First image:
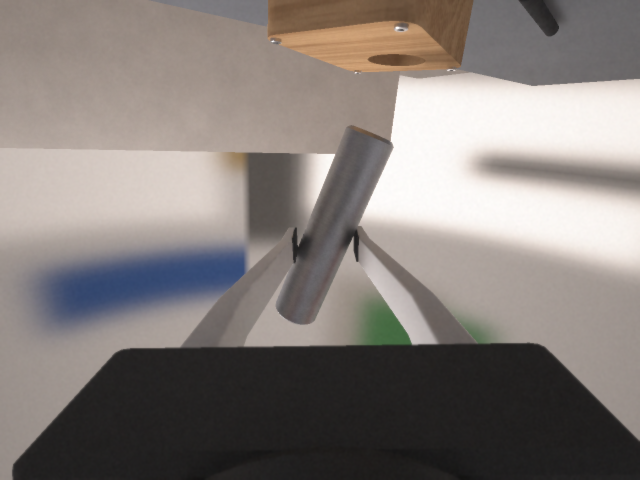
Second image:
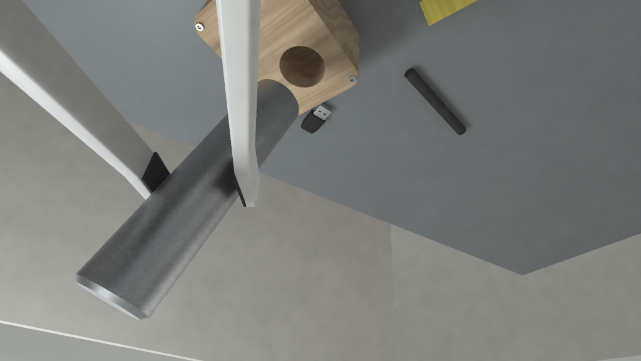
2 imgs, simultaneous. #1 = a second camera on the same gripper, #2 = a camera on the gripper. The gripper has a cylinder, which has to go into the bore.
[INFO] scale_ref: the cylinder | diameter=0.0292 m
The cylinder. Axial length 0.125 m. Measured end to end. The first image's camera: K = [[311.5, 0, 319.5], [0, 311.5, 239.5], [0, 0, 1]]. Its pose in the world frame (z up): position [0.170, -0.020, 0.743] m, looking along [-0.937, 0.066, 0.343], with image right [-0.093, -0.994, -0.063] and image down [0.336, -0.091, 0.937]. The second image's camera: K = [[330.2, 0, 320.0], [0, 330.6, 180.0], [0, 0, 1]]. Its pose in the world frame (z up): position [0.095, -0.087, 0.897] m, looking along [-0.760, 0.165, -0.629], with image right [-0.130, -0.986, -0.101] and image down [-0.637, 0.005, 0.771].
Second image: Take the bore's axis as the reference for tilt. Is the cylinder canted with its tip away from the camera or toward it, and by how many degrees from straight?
Tip toward the camera, 6°

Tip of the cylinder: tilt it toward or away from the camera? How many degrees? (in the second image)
Away, 6°

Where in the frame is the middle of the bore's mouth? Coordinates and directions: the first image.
[396, 60]

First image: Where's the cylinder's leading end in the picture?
[371, 133]

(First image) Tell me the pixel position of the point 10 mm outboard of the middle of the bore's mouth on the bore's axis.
[393, 81]

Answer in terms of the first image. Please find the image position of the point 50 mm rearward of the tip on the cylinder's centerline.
[337, 214]

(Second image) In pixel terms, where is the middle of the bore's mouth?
[302, 67]

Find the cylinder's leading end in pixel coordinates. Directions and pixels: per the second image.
[277, 100]

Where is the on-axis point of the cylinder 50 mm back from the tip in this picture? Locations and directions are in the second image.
[228, 159]

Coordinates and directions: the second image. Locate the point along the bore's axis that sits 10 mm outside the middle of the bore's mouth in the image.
[300, 76]

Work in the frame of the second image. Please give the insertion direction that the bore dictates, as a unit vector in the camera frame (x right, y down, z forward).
[0.10, -0.77, 0.63]

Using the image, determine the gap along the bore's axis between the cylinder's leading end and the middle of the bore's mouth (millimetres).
37.1 mm

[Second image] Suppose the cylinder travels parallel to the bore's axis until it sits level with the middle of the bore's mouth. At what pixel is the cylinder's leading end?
[288, 64]

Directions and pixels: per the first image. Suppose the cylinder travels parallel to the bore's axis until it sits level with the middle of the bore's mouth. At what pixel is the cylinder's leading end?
[380, 58]
